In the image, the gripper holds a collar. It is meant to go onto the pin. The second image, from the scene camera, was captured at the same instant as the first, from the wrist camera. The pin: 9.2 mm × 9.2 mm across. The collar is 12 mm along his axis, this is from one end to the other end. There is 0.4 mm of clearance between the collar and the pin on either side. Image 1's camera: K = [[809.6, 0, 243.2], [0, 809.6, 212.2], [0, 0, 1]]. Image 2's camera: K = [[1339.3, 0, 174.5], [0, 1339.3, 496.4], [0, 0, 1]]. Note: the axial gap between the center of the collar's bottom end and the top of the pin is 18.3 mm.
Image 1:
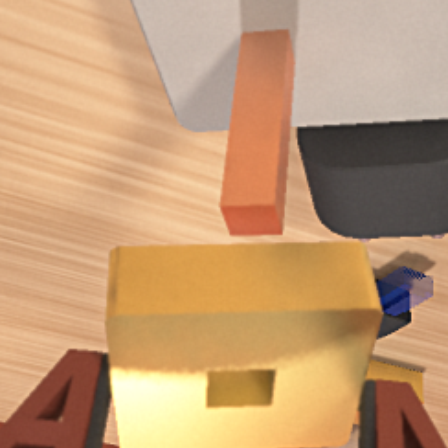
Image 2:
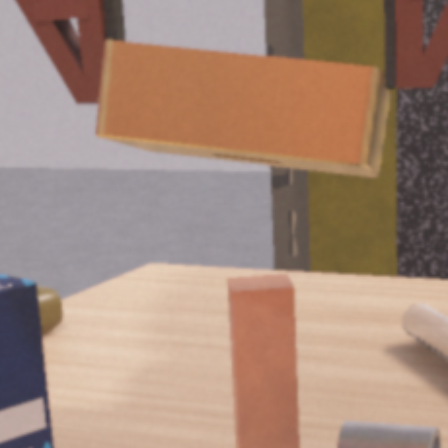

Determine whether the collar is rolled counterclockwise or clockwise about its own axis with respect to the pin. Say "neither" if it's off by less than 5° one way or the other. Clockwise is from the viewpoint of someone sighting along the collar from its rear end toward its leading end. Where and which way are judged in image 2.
Clockwise
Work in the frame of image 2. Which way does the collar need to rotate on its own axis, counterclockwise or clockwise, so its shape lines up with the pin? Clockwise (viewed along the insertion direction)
Counterclockwise
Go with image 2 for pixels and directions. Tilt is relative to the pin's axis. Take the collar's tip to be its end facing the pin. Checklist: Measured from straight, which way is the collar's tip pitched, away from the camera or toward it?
The tip is pitched 10° toward the camera.
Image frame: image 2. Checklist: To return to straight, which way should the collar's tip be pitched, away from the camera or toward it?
The tip should be pitched 10° away from the camera.
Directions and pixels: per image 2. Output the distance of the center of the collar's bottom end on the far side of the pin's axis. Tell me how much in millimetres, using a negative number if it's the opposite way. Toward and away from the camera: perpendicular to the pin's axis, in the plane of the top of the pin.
-0.9
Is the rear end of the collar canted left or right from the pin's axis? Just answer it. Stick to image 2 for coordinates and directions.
Right
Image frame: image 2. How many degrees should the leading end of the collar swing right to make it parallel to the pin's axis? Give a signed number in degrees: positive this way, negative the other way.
+10
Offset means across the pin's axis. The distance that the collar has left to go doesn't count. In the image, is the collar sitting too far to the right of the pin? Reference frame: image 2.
No
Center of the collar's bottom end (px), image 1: (235,321)
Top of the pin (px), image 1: (251,220)
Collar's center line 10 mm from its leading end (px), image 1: (239,375)
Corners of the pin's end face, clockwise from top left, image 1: (219,206), (274,204), (282,234), (230,236)
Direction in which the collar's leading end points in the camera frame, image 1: [-0.07, -0.71, 0.70]
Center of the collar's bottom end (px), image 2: (246,158)
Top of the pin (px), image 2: (260,282)
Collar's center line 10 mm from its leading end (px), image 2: (255,86)
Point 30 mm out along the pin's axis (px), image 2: (251,72)
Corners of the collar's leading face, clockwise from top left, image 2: (91,135), (367,167), (378,178), (148,151)
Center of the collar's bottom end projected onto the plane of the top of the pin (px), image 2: (252,284)
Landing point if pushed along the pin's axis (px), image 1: (245,223)
